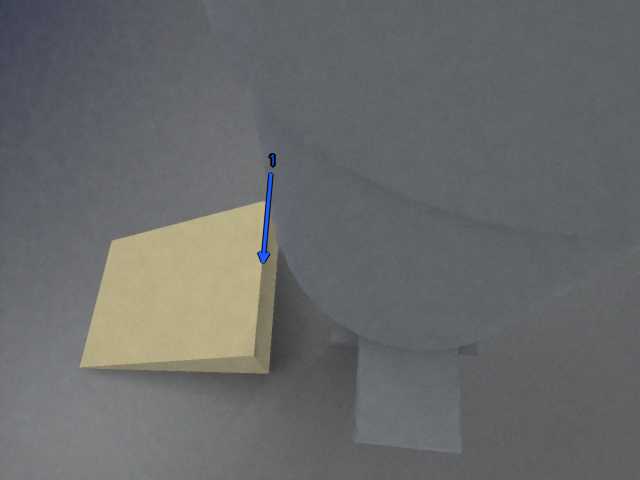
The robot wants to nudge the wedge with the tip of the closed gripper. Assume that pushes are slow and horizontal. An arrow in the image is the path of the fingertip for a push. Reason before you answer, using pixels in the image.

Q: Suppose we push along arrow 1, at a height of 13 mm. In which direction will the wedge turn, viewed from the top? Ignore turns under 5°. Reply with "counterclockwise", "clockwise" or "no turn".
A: Center of mass: (203, 294)
Path: (270, 174) to (263, 261)
Looking along the push, its line passes 24 mm left of the center of mass.
Pushing on the left turns it clockwise.
Answer: clockwise
